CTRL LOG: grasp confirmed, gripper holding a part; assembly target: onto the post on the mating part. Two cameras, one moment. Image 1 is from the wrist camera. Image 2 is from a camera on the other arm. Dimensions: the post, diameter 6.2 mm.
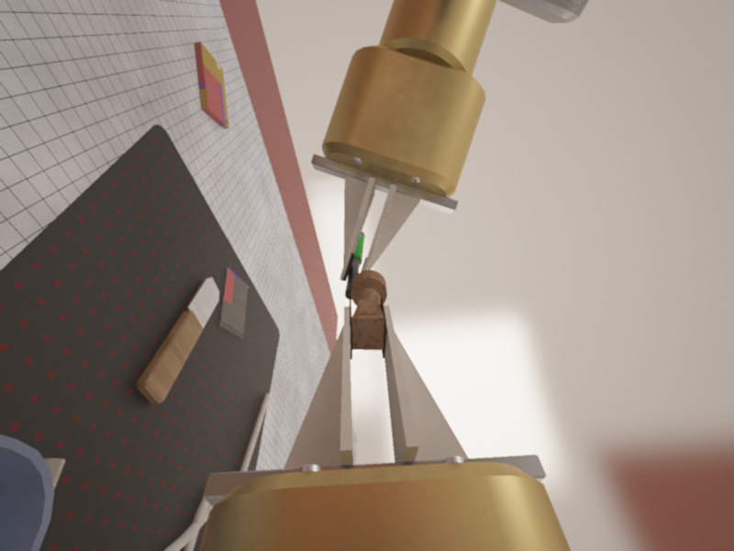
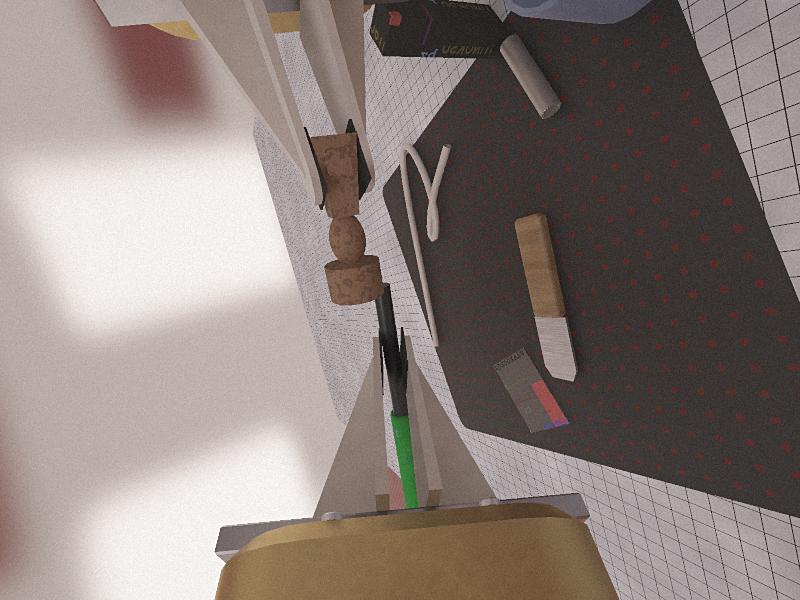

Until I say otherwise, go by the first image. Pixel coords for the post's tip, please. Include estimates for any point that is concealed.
(350, 294)
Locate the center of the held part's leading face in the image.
(369, 285)
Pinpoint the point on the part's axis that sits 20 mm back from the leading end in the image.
(368, 302)
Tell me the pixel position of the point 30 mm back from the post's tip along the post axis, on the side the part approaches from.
(345, 322)
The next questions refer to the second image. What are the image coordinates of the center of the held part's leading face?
(357, 295)
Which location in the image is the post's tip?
(381, 285)
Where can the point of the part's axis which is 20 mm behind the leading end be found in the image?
(347, 236)
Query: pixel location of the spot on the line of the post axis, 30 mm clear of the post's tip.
(367, 198)
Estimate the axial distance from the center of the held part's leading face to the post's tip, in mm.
0.2
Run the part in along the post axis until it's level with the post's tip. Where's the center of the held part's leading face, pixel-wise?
(358, 296)
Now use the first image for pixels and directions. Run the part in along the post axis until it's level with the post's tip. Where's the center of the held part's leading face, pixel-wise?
(369, 285)
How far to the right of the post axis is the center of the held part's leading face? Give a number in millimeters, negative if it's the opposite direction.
9.5
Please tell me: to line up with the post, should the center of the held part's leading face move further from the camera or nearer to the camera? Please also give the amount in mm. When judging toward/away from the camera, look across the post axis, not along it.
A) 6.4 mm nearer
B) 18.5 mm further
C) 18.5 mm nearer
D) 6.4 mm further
D
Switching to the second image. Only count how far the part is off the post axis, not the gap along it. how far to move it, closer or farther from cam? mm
farther, 7.8 mm
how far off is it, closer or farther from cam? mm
closer, 7.8 mm
